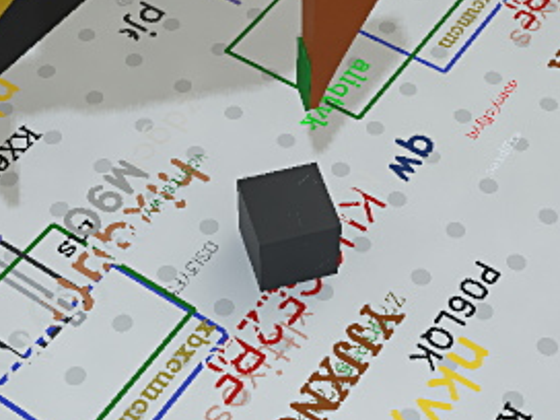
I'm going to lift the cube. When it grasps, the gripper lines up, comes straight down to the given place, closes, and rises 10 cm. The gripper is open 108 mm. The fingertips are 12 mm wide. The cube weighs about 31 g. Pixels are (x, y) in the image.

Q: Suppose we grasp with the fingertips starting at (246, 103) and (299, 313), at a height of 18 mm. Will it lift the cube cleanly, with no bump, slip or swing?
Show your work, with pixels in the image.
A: Way in: clear.
The fingers overlap it by 14 mm from their tips.
Width at the pads: 32 mm
Once gripped, the pads press on it head-on.
Weight: about 31 g
Center of mass: (288, 227), 4 mm horizontally from the middle of where it's gripped
The pads can hold that.
Answer: Yes
